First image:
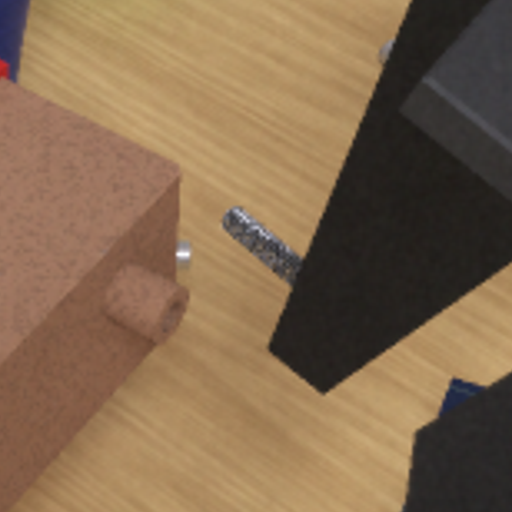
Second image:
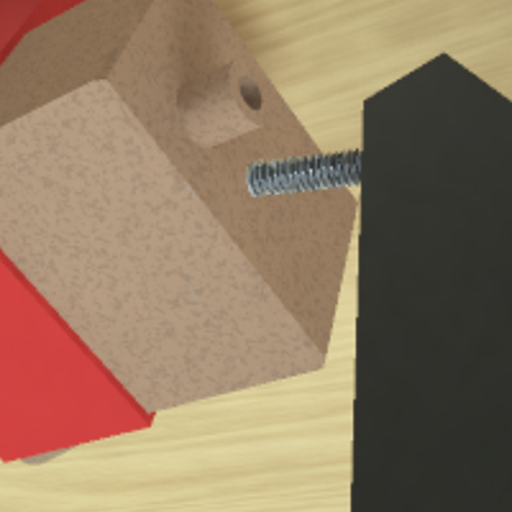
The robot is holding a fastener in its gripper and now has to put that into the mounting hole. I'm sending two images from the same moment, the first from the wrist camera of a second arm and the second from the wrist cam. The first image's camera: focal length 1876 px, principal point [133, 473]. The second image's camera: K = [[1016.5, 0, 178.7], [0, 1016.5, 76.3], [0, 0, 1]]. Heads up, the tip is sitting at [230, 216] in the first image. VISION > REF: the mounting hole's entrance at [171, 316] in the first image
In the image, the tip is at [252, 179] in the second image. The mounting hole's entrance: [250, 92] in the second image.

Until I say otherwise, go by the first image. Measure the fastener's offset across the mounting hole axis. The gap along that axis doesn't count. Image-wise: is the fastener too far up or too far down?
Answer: Too far up
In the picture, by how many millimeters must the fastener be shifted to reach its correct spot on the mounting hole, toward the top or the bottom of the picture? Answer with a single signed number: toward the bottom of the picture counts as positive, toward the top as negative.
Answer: +20.2 mm
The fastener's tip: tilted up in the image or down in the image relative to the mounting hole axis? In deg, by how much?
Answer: up, 12°
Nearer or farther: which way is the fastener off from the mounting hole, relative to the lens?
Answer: Nearer
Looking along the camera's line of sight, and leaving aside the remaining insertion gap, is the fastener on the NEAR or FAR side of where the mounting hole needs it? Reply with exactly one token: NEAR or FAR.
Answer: NEAR
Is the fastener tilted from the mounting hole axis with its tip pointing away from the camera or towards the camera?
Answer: away
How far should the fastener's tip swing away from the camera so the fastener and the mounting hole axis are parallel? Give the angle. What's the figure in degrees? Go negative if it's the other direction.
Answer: -10
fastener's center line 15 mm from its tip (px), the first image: [291, 267]
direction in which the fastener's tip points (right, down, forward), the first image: [-0.65, -0.62, 0.45]
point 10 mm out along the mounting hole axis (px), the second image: [300, 70]
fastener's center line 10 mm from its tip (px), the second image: [321, 171]
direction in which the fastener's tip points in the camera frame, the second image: [-0.90, 0.15, 0.42]
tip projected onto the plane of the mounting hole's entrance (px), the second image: [196, 200]
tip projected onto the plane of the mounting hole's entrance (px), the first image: [182, 192]
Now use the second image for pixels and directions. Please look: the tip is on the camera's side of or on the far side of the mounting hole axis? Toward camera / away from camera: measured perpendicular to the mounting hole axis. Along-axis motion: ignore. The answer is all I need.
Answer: camera's side
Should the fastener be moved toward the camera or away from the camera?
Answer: away from the camera
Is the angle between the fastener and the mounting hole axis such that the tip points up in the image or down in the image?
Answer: up
